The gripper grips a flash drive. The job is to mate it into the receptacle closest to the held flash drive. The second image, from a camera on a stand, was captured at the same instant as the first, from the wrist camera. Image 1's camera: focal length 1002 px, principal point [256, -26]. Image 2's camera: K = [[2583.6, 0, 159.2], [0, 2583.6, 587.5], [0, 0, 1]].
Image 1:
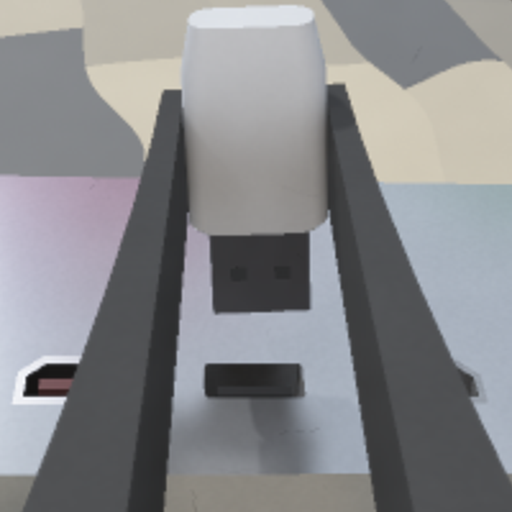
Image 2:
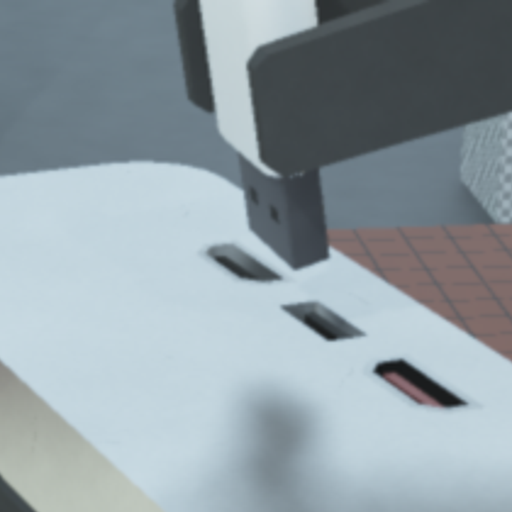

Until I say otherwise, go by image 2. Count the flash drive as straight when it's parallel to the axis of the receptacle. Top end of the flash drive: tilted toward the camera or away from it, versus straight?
Toward
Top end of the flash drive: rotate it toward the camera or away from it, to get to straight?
Away
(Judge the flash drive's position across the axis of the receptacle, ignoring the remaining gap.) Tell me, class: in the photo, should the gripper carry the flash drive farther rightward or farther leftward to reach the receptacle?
It should carry it farther rightward.
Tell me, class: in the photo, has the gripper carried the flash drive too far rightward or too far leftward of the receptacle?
It has carried it too far leftward.
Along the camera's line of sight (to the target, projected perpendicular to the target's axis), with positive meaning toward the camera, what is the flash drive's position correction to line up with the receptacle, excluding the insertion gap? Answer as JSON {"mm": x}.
{"mm": -1.5}
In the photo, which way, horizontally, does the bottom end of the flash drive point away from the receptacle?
Right
